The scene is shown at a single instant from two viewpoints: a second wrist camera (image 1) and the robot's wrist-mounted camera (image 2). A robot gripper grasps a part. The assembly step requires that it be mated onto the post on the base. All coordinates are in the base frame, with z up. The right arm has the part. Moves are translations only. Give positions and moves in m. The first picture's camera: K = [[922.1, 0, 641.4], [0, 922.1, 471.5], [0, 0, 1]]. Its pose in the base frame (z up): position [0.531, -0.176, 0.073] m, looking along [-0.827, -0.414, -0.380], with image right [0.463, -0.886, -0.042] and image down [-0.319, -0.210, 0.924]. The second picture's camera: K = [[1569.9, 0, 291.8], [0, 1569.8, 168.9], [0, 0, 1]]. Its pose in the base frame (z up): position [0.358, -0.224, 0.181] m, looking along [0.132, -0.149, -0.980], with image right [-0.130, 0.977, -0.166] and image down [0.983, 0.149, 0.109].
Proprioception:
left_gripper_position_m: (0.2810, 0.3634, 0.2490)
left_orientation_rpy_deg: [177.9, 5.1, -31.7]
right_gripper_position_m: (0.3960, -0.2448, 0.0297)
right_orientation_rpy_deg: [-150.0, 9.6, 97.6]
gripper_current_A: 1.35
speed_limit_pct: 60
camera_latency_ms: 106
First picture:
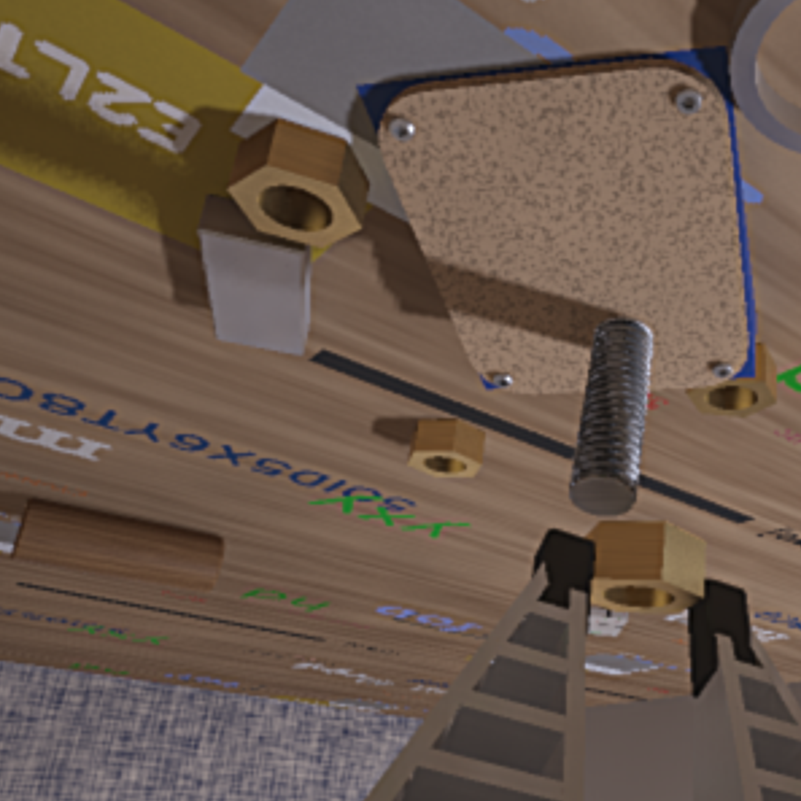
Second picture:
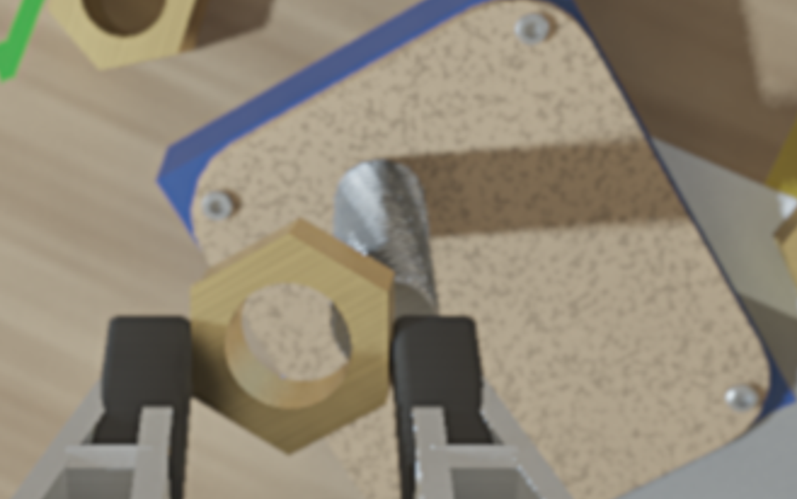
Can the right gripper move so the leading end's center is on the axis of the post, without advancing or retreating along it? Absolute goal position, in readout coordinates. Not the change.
(0.3972, -0.2359, 0.0280)
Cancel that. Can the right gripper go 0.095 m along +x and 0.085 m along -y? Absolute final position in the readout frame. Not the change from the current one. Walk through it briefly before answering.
Now at (0.3960, -0.2448, 0.0297)
Move by (0.0950, -0.0850, 0.0000)
x: 0.3960 + 0.0950 = 0.4910
y: -0.2448 - 0.0850 = -0.3298
z: 0.0297 + 0.0000 = 0.0297
So: (0.4910, -0.3298, 0.0297)
